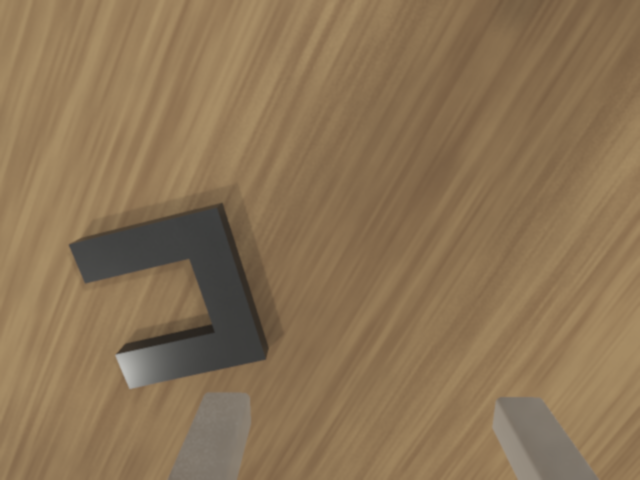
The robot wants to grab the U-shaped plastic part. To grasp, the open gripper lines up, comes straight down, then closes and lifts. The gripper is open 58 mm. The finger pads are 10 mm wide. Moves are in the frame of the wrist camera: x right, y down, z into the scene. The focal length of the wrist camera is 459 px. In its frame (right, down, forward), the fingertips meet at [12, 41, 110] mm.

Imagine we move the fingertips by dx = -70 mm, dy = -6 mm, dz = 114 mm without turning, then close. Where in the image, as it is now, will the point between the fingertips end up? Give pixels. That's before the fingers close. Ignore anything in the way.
[202, 311]

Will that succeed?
Yes

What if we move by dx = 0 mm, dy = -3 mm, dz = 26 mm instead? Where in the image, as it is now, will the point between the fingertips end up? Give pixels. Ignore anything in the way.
[361, 368]

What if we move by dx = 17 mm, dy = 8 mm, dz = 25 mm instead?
[420, 404]
